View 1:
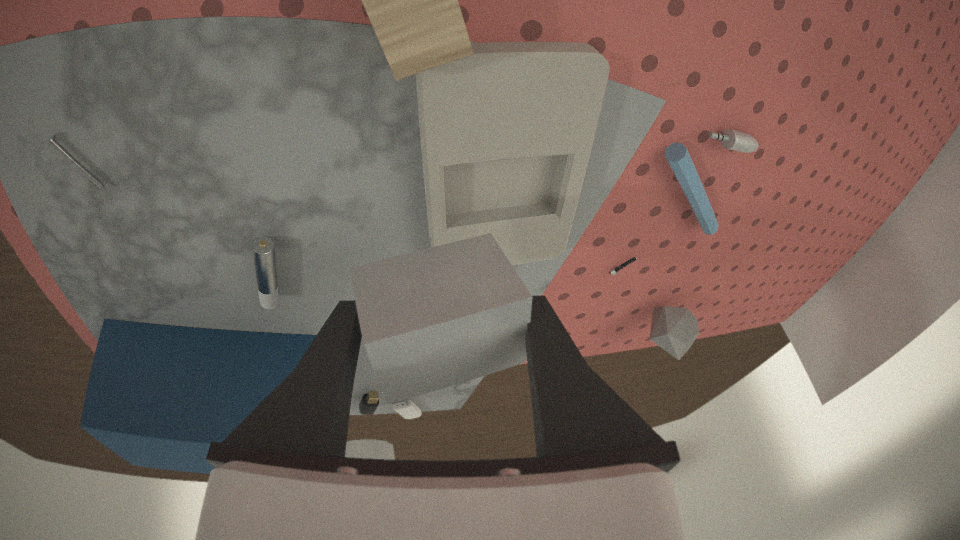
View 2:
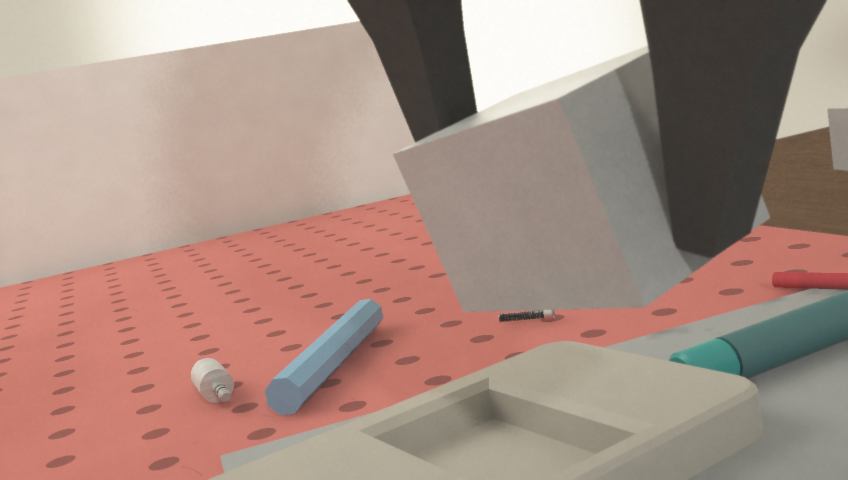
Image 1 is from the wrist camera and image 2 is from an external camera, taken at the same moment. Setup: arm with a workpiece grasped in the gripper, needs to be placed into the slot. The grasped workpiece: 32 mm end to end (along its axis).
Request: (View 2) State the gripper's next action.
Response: Tilt the workpiece's rear end 13.6° right, pivoting on its leading end. Shift the workpiece 25 mm left and 29 mm to the far side. Then guide it straight in.
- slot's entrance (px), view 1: x=506, y=195
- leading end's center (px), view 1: x=426, y=284
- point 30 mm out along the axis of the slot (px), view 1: x=527, y=248
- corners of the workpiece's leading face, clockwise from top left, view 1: x=349, y=268, x=490, y=233, x=491, y=298, x=370, y=331
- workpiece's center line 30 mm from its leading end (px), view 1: x=452, y=349
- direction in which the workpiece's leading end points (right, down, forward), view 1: [-0.34, -0.61, 0.71]
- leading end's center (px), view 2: x=604, y=268
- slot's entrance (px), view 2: x=496, y=427
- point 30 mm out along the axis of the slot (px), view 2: x=472, y=292
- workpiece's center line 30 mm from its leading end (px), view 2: x=537, y=108
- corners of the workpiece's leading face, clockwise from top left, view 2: x=463, y=312, x=576, y=241, x=770, y=217, x=644, y=307
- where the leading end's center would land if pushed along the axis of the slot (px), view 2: x=634, y=469
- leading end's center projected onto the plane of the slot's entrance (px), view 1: x=415, y=210
